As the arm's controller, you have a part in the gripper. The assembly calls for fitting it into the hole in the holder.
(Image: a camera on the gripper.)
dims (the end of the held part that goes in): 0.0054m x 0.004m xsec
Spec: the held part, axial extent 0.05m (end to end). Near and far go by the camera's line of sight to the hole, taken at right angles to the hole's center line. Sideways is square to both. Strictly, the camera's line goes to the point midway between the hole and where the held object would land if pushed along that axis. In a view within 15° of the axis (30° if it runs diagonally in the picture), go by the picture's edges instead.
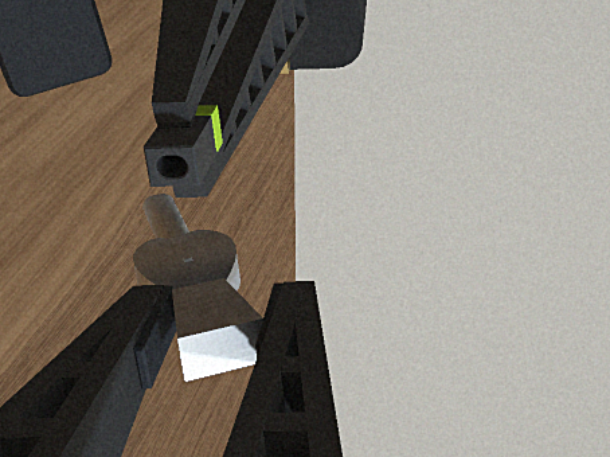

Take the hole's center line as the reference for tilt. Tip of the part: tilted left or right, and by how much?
Left by 20°
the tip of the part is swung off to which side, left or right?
left
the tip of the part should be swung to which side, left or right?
right
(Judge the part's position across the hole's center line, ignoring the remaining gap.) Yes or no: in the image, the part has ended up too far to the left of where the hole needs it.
No
